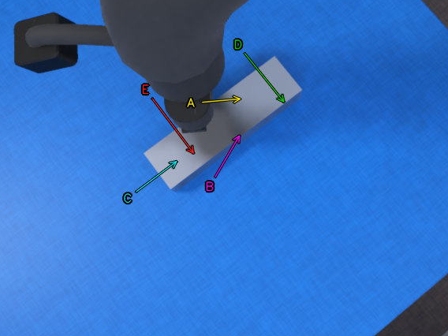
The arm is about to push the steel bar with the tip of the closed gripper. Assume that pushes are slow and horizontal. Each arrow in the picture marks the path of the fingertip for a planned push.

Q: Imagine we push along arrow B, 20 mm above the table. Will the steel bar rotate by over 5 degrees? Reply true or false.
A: false
